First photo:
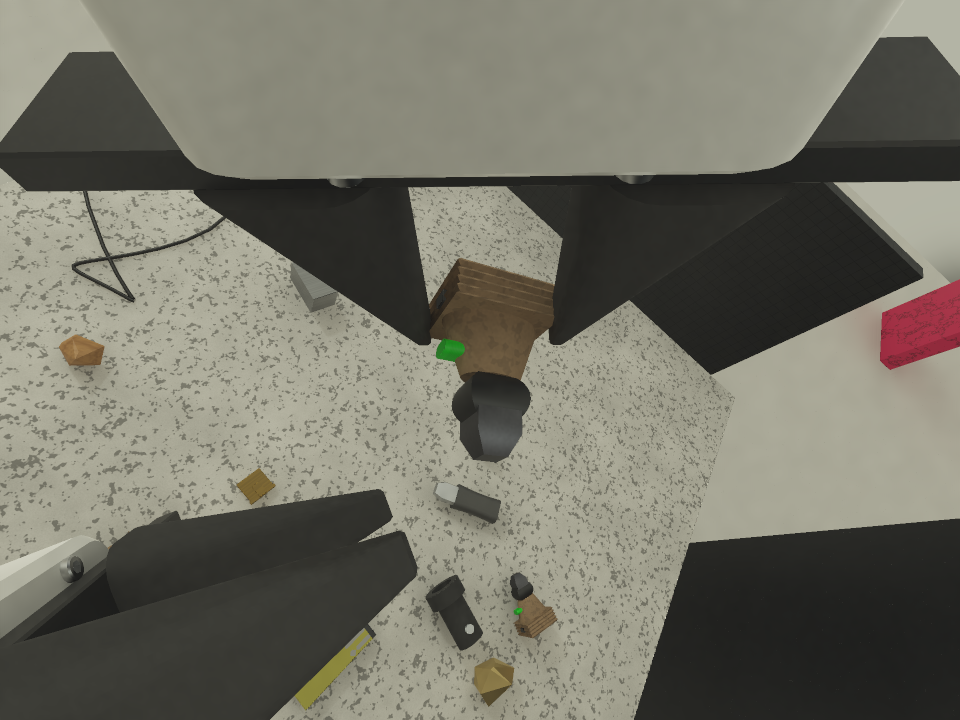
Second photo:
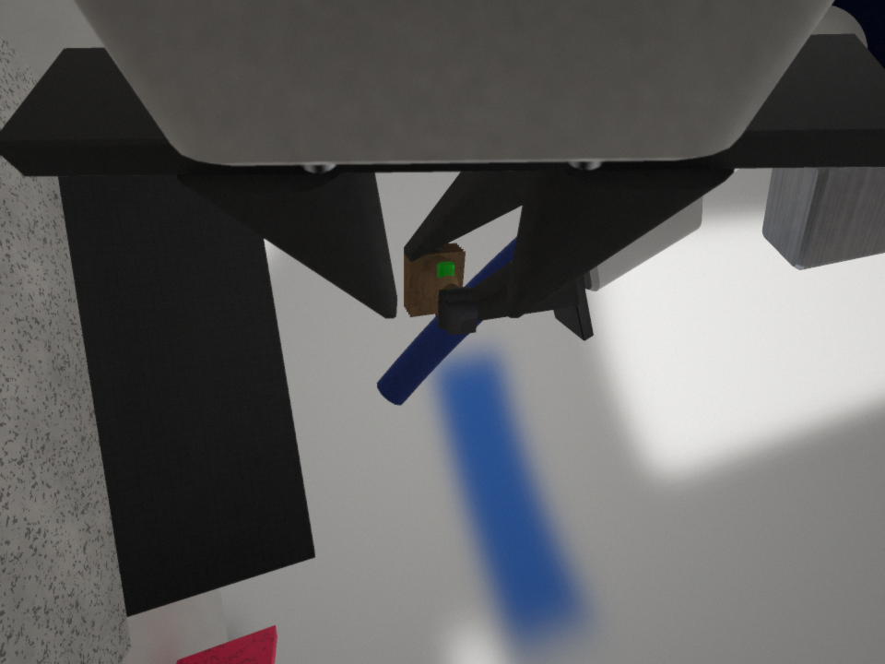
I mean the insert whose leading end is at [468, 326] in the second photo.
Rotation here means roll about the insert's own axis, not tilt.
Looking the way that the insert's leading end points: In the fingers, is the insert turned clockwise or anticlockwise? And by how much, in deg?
25 deg anticlockwise
